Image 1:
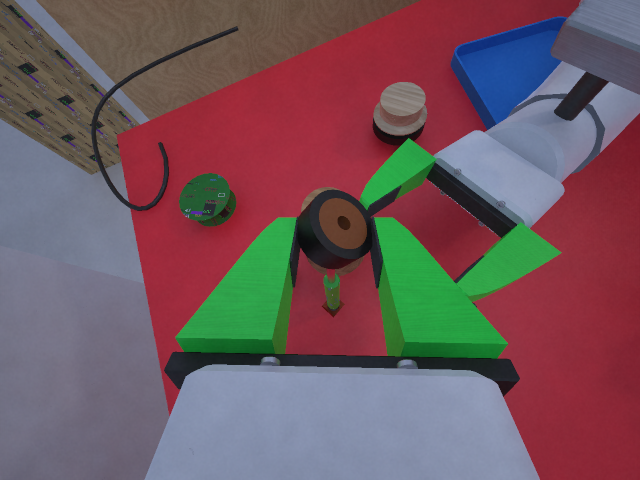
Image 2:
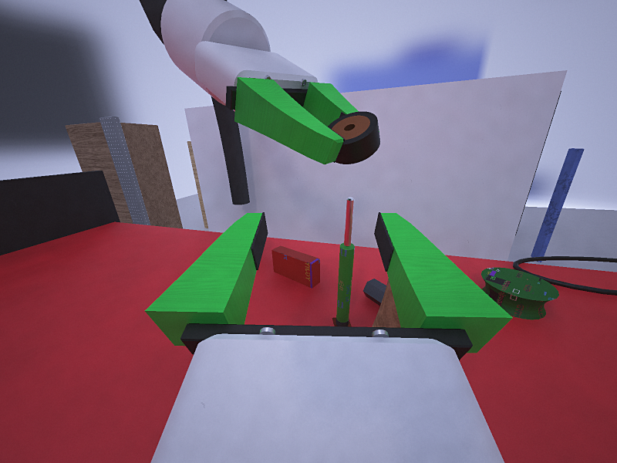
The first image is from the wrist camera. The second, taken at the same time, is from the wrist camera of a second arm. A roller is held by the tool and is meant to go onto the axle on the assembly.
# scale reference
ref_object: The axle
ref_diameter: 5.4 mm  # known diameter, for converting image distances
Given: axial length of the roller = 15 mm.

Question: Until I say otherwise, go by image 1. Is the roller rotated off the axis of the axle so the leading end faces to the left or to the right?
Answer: left

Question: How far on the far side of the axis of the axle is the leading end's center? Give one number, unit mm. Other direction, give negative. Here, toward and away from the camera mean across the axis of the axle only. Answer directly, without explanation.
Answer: 0
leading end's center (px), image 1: (327, 236)
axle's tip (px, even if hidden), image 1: (330, 261)
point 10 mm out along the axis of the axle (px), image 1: (329, 254)
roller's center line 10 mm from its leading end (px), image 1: (338, 227)
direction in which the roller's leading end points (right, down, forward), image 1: [-0.47, 0.38, 0.80]
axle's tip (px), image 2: (350, 197)
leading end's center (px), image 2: (354, 148)
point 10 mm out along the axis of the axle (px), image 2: (351, 184)
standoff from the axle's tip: 33 mm
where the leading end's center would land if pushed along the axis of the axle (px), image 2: (350, 197)
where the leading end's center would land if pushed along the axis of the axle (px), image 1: (329, 261)

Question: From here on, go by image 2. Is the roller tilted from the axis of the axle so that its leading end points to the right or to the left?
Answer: right
